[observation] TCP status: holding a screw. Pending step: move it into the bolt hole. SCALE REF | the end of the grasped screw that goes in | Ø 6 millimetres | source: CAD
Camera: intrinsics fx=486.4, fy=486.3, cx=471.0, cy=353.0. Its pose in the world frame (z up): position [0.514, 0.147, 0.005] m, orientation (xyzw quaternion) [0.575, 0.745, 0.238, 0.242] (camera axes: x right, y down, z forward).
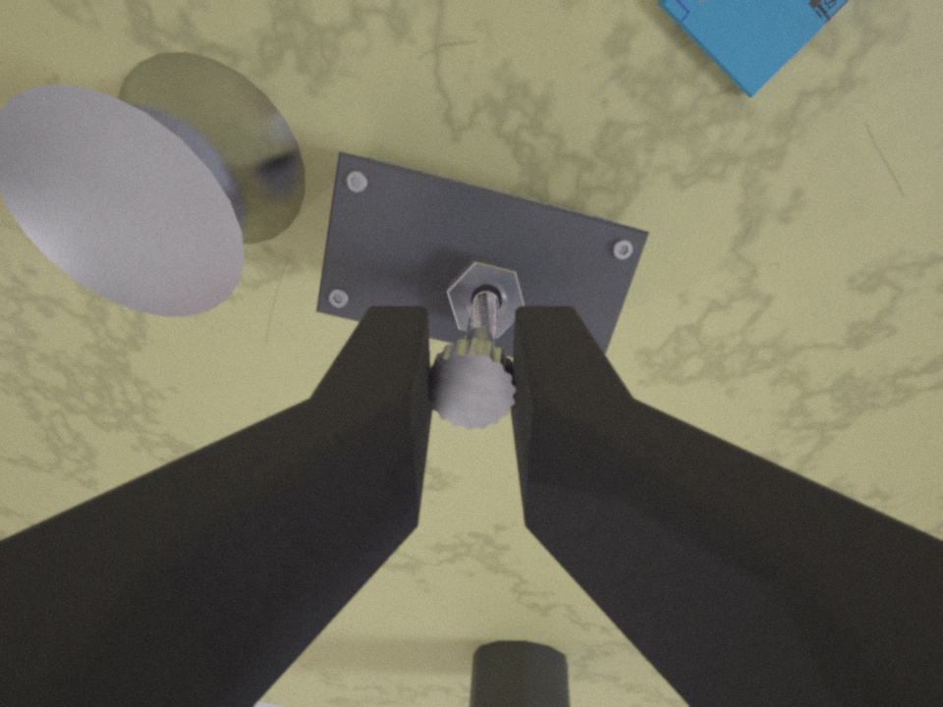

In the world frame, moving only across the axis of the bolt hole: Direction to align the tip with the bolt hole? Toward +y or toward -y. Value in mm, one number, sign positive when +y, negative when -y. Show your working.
Move to the right ≈ 0.2 mm, along [-0.22, 0.97, -0.08]
Move toward the bottom of the picture ≈ 0.1 mm, along [0.91, 0.24, 0.34]
y: 0.2 × 0.97 + 0.1 × 0.24 = 0.2 mm
Answer: 0.2
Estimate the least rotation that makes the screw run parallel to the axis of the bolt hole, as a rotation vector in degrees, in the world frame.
[-3, -9, -1]
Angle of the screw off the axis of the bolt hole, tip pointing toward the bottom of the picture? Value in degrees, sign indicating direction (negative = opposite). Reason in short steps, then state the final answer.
Tip at x=486, y=302
30 mm back along its center line: x=475, y=364
If it were straight, that would be at x=490, y=343
The difference has a component of 21.9 px toward the bottom of the picture
At about 5.41 px/mm, that's 21.9 / 5.41 = 4.0 mm
Its tail end leans asin(4.0 / 30) = 8° that way, so its tip points toward the top of the picture
Answer: -8
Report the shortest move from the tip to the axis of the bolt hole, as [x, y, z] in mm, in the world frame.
[0.0, 0.2, 0.0]
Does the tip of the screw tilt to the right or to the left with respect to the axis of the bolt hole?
right
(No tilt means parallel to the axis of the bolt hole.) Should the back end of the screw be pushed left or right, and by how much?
Right, 5°
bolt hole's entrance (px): x=486, y=301
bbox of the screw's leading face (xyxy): [473, 290, 498, 314]
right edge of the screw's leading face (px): x=498, y=303
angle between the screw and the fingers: 5°
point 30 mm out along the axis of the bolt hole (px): x=491, y=341
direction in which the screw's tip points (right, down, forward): [0.09, -0.46, 0.89]
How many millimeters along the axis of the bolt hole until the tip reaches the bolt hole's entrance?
Hard to tell when looking along the axis: probably 0 to 8 mm. A side view would settle it.
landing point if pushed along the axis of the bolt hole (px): x=485, y=301
